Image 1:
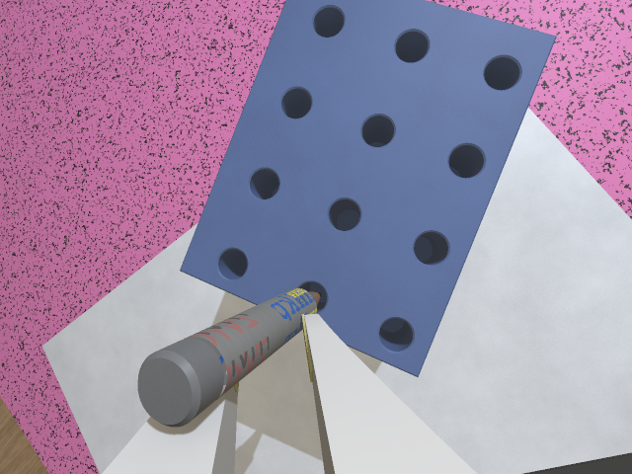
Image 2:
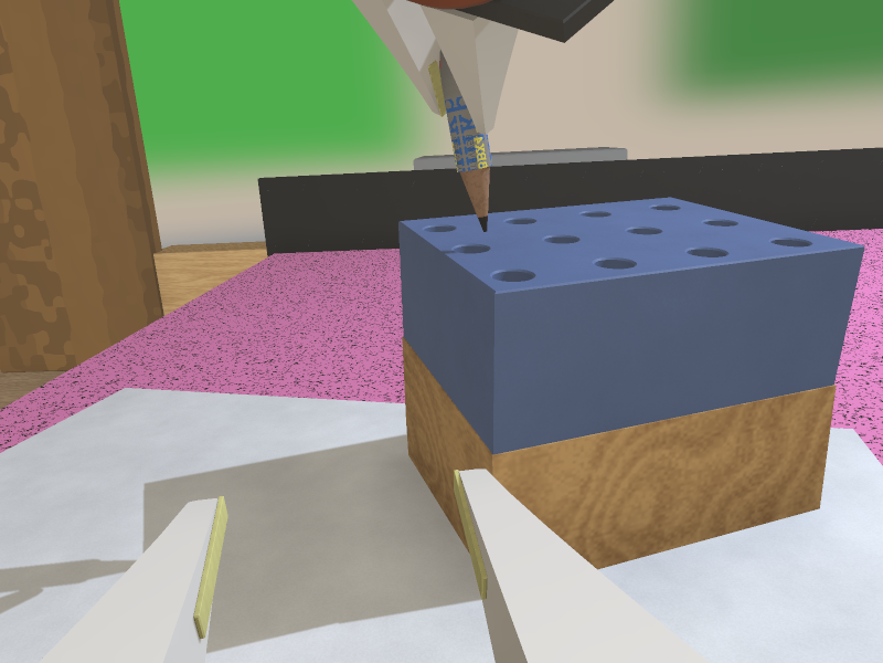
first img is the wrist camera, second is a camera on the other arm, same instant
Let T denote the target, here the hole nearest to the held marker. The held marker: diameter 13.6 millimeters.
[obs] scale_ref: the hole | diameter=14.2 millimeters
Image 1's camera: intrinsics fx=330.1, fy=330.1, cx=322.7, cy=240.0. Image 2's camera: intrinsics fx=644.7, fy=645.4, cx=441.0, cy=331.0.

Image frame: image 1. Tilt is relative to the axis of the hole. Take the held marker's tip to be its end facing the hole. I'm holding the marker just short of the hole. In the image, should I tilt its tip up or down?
Down
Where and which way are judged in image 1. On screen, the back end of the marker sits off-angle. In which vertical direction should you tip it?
Up
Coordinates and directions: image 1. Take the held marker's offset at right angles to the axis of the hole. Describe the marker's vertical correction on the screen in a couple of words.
Move it down
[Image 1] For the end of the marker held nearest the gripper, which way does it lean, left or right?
left
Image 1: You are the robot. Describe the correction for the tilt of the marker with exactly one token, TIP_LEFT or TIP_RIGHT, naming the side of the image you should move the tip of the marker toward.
TIP_LEFT
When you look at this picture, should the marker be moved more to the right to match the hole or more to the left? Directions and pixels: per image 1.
left
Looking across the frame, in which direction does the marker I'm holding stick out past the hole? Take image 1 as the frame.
To the right.
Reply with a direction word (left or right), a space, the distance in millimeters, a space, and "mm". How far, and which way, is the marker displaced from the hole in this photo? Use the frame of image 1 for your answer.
right 5.2 mm
